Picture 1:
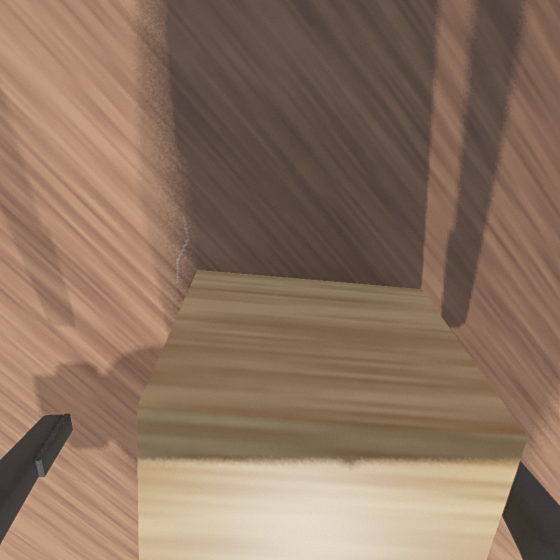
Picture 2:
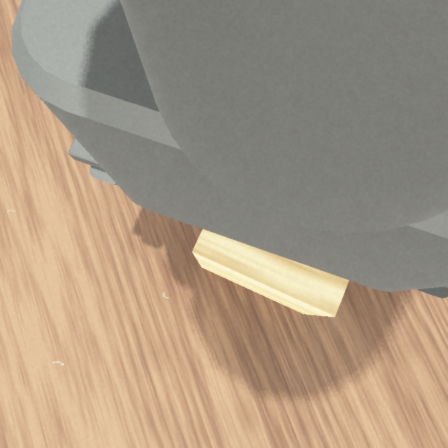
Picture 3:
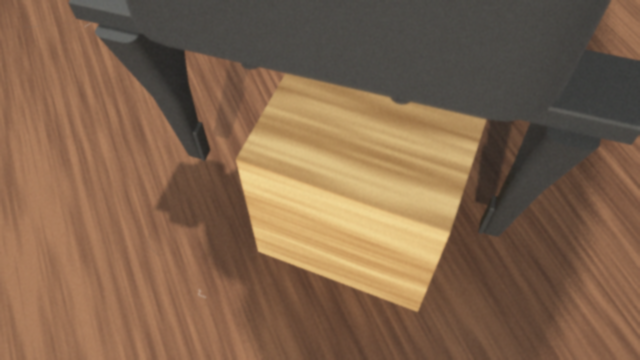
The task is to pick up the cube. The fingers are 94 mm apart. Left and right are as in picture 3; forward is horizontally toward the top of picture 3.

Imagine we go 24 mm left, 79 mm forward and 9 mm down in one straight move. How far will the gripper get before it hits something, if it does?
About 16 mm
